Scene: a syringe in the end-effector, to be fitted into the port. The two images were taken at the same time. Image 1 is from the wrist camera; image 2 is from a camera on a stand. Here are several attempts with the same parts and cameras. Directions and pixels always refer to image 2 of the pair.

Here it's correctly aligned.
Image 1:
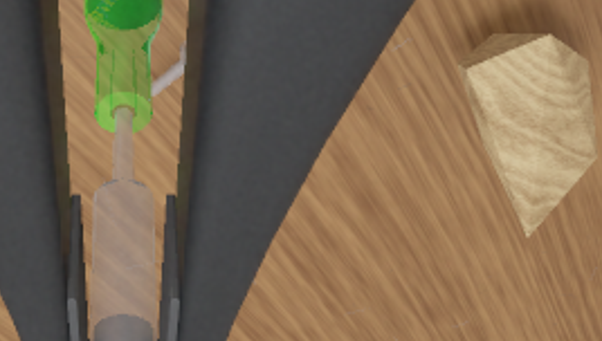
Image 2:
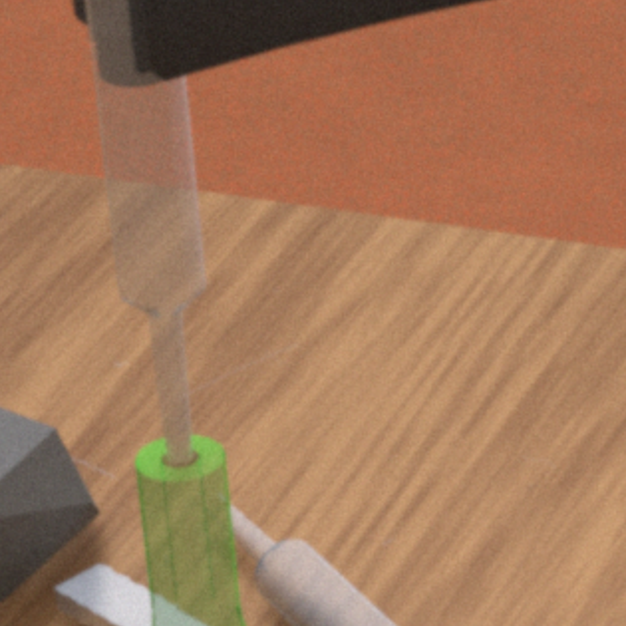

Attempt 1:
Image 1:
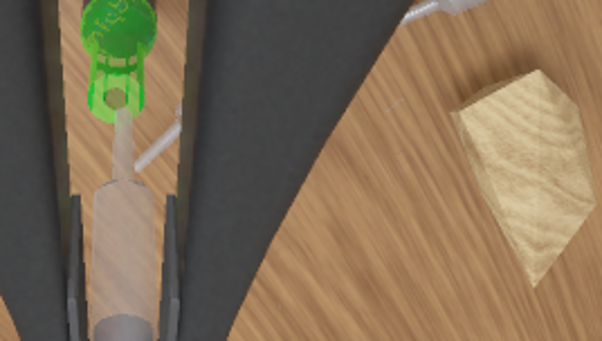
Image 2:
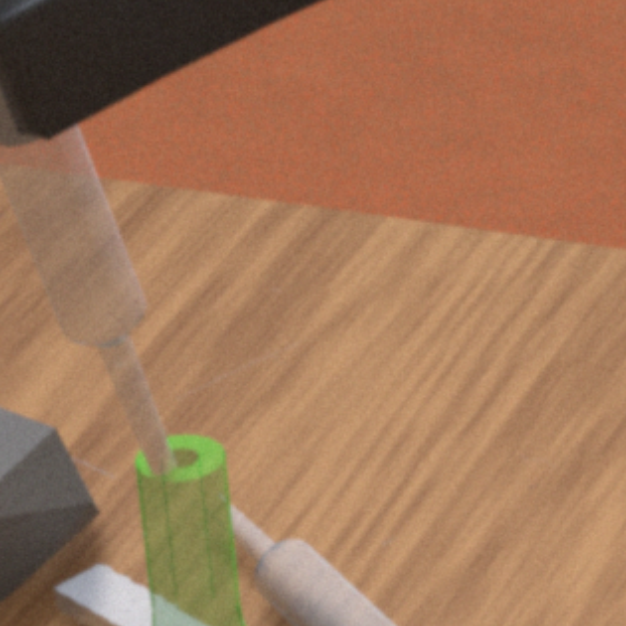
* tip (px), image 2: [163, 466]
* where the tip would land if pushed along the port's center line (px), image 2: [163, 470]
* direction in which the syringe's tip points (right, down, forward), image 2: [0.33, 0.78, 0.53]

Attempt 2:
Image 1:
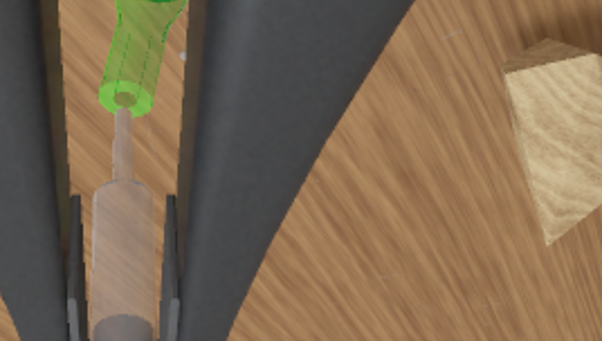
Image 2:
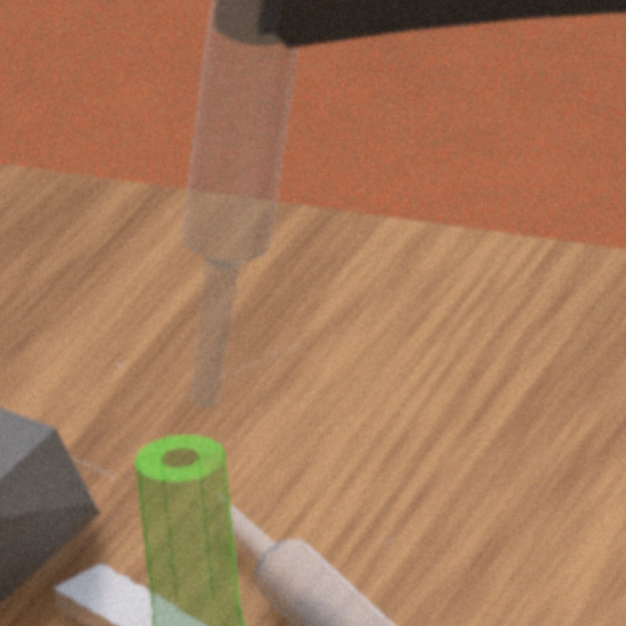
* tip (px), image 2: [204, 400]
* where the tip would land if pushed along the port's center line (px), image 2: [209, 451]
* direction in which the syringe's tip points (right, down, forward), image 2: [-0.07, 0.84, 0.54]

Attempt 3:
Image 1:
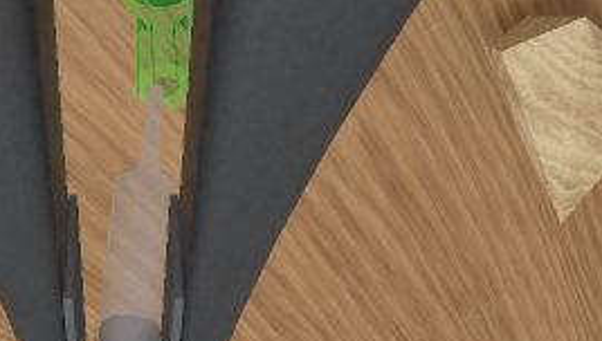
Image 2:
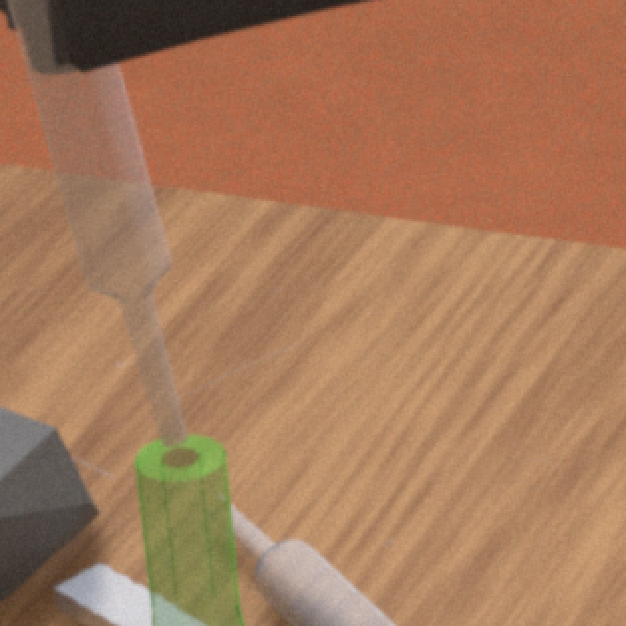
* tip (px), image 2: [174, 440]
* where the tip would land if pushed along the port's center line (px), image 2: [175, 450]
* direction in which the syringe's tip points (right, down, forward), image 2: [0.26, 0.88, 0.41]
